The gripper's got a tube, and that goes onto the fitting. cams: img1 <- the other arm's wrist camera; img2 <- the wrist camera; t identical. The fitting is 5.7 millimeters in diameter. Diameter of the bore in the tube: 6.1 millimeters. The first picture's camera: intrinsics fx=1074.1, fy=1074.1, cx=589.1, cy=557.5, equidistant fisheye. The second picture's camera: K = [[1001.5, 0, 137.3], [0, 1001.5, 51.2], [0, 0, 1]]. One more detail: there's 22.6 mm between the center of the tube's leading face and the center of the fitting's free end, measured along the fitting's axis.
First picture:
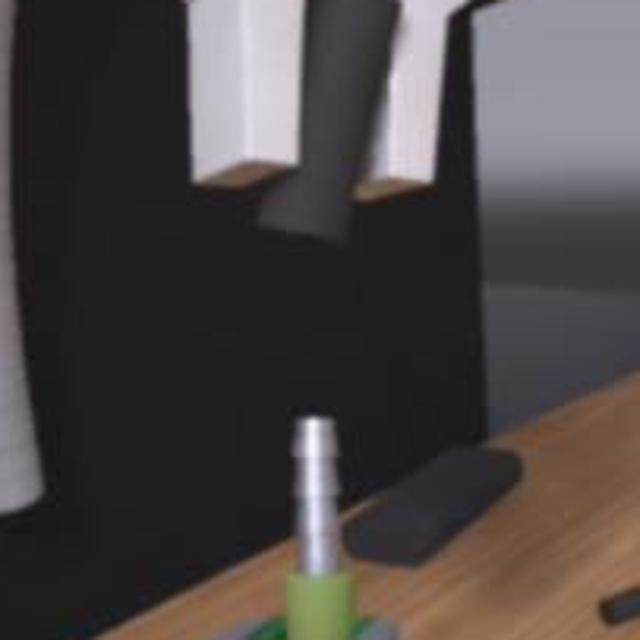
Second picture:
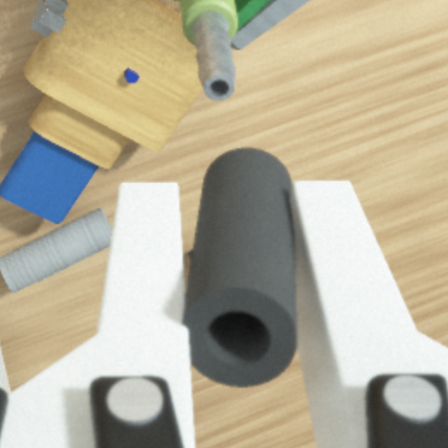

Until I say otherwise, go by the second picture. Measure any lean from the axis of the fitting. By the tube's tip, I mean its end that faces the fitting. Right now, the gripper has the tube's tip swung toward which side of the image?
Right
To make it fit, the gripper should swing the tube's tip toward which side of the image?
Left
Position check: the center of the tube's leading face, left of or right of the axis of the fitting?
right
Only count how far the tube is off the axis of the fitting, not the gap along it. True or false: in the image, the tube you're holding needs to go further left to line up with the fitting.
True
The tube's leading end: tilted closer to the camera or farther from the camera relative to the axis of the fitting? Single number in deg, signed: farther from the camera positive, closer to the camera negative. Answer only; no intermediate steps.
12
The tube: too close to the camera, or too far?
Too far
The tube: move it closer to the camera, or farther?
Closer
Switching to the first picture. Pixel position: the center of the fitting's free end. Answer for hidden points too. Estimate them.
(314,419)
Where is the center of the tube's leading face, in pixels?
(299,236)
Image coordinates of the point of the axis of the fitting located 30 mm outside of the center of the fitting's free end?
(315,178)
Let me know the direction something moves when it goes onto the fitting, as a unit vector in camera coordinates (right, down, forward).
[0.00, 0.99, 0.15]
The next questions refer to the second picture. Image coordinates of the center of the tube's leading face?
(247,187)
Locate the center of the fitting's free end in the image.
(219,88)
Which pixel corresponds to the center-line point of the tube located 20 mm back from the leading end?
(242,273)
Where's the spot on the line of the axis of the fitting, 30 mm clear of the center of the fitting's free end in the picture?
(238,222)
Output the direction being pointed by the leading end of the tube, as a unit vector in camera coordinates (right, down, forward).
[0.13, -0.33, 0.94]
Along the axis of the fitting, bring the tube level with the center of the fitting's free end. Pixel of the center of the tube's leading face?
(231,91)
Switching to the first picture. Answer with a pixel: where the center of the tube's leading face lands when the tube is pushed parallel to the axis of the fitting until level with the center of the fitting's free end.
(300,420)
